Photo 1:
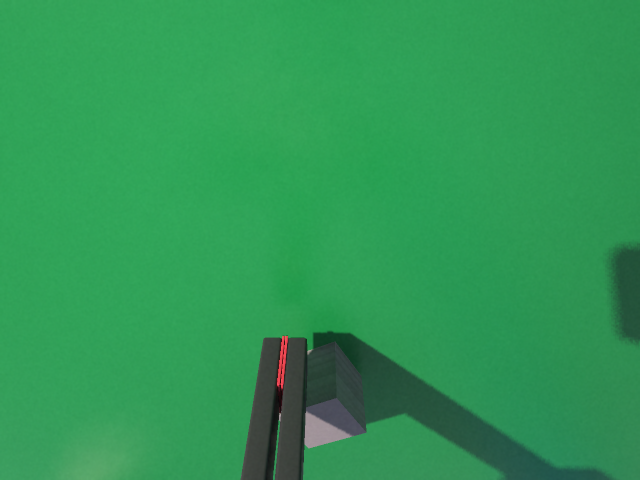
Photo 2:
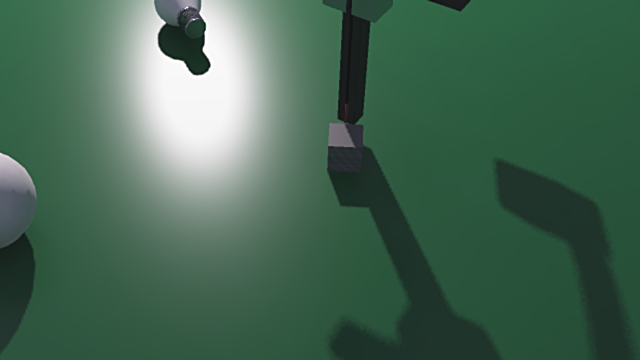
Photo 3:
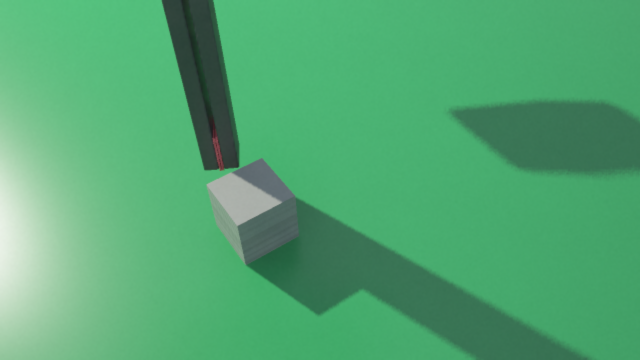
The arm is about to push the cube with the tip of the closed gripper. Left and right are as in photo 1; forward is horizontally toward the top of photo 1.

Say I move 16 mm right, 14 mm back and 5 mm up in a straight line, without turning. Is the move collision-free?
No.
